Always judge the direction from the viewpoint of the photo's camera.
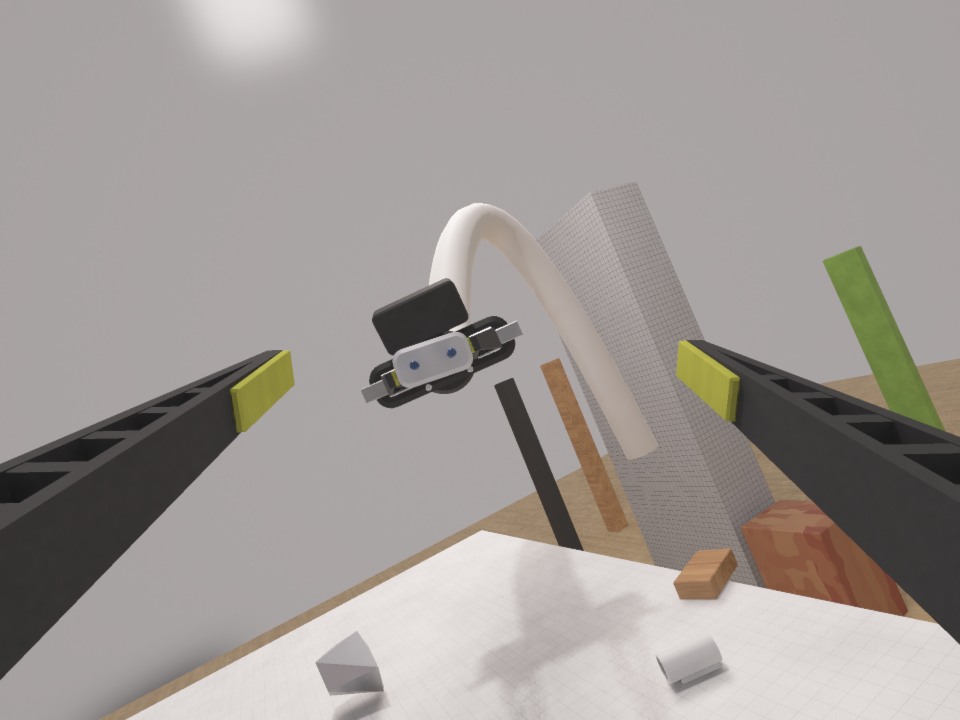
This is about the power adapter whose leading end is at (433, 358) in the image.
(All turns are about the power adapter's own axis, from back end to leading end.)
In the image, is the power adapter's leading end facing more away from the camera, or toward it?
Toward

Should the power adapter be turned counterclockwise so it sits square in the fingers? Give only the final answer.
Yes
